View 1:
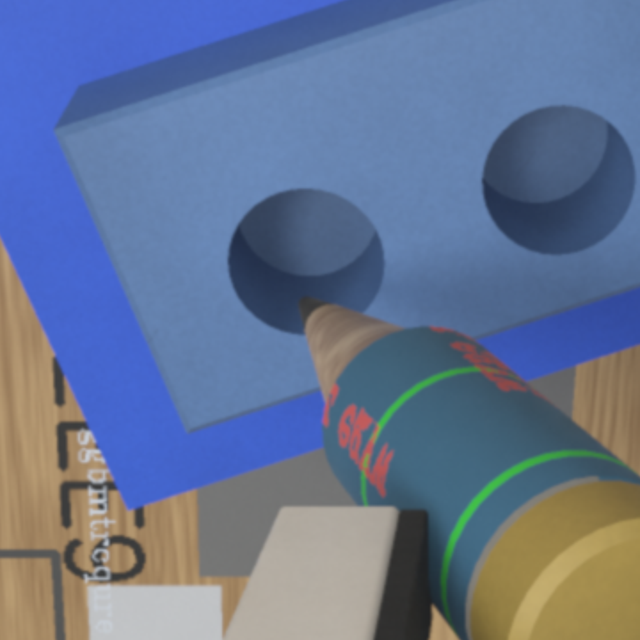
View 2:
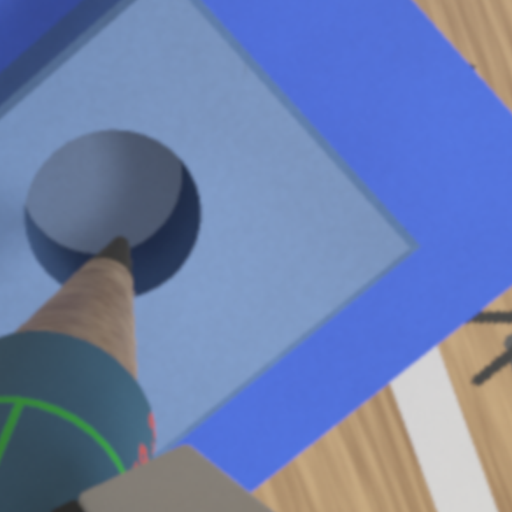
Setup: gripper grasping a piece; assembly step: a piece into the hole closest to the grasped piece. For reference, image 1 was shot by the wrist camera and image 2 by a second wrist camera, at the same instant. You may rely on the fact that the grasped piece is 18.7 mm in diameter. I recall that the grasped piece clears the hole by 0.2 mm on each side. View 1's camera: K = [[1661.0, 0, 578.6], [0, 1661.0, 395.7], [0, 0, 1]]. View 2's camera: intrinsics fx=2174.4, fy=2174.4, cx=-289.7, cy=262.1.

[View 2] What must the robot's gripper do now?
Tilt the piece's rear end 12° to the right and 10° toward the top of the picture, pivoting on its leading end. Then slide it straight in.
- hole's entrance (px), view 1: (306, 263)
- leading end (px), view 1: (306, 304)
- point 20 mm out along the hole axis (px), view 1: (305, 320)
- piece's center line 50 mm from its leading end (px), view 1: (447, 451)
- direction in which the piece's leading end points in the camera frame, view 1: [-0.40, -0.31, 0.86]
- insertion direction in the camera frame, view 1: [-0.14, -0.40, 0.91]
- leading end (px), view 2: (120, 244)
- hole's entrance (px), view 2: (112, 215)
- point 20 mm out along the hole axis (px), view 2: (125, 257)
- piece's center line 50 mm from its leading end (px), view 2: (29, 472)
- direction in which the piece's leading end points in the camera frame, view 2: [0.32, -0.39, 0.87]
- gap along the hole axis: 14.3 mm
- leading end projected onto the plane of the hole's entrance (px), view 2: (111, 215)
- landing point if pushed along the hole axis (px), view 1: (307, 263)
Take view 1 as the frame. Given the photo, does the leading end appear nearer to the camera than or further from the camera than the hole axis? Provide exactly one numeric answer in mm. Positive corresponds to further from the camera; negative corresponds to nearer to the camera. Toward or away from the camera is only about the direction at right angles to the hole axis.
0.1
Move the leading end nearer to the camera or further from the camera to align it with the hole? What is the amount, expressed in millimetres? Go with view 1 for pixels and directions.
nearer, 0.1 mm
